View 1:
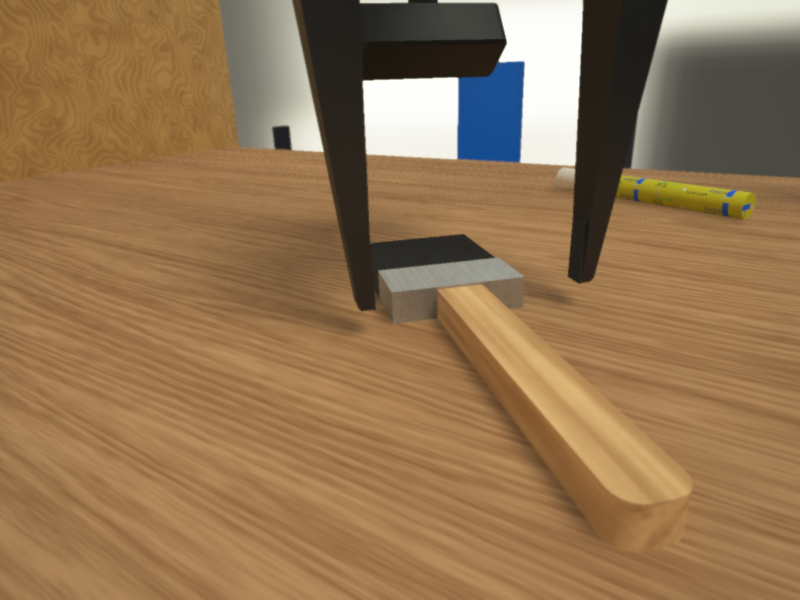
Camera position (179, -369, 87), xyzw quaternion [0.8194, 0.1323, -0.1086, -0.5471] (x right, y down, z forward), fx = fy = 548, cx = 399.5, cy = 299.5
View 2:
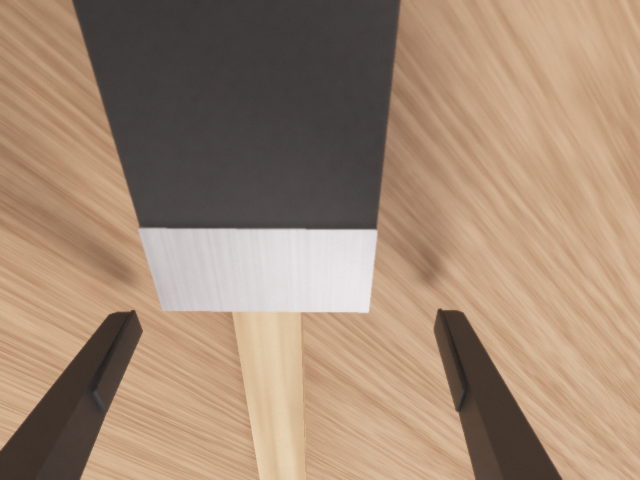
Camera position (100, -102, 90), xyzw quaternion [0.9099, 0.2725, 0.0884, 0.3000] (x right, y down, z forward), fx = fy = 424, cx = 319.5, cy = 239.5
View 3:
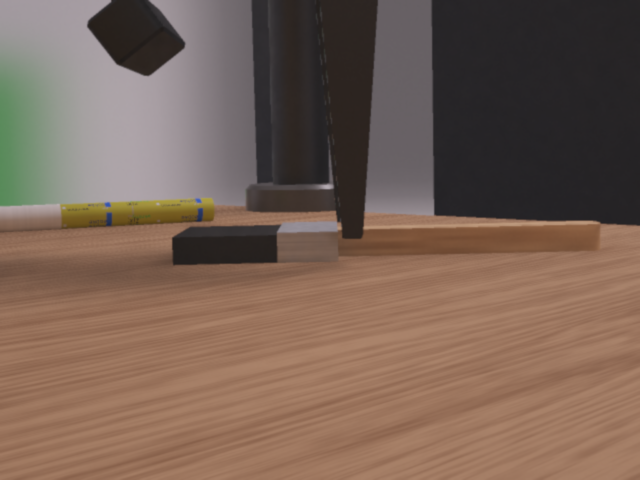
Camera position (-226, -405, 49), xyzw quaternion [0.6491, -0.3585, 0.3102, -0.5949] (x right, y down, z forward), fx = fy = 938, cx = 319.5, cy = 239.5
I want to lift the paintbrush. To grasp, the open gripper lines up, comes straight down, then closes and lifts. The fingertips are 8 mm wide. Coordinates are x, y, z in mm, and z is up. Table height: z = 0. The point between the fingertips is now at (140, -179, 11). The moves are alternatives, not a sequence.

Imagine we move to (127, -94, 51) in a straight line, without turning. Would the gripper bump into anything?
No.

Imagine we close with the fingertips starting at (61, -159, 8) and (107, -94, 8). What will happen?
It slips out as the fingers close.

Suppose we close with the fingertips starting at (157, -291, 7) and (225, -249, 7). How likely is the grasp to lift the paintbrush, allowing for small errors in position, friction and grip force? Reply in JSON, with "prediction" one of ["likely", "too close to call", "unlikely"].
{"prediction": "likely"}

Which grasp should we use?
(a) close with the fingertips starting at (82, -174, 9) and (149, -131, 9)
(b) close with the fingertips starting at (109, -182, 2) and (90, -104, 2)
(a)

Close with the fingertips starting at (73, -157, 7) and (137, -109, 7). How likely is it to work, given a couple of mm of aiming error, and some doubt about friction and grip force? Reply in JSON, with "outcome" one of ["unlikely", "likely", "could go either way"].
{"outcome": "likely"}

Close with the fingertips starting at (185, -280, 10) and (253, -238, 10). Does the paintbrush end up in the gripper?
No

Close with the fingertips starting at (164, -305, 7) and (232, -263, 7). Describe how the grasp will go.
The fingers miss it, and close on air.

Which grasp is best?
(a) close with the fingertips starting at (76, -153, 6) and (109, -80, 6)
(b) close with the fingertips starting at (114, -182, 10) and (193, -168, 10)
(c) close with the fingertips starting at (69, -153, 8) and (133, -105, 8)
(c)

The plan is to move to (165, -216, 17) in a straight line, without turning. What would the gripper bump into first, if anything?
Nothing

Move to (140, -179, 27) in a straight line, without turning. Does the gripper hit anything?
No

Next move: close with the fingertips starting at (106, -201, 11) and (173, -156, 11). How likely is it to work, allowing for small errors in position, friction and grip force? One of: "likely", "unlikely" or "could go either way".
could go either way
